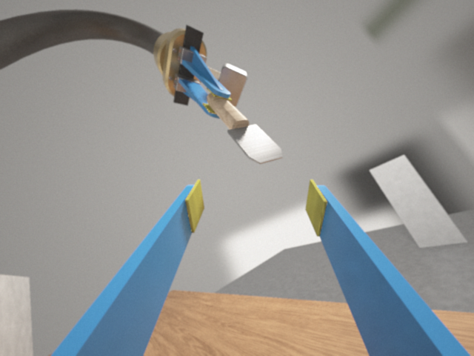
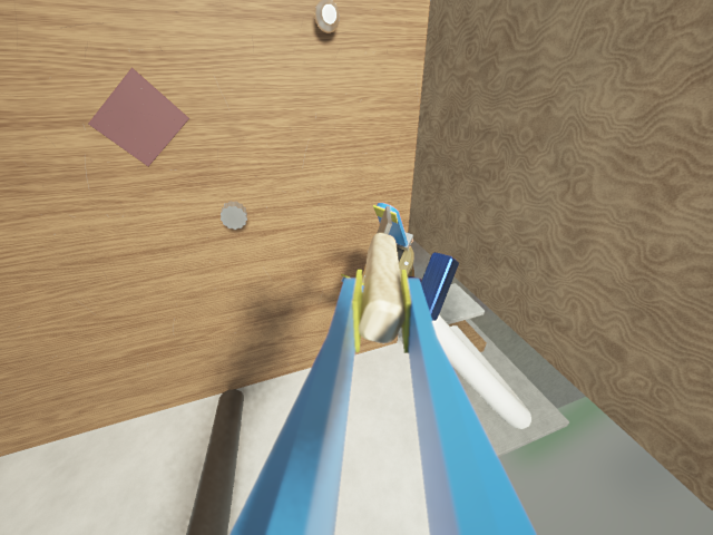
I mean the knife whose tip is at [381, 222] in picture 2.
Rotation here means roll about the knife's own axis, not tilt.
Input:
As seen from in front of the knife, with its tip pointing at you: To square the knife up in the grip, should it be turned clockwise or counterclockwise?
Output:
Clockwise
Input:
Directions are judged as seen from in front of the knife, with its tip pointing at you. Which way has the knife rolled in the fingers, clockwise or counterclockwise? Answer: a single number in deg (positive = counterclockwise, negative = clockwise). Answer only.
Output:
19
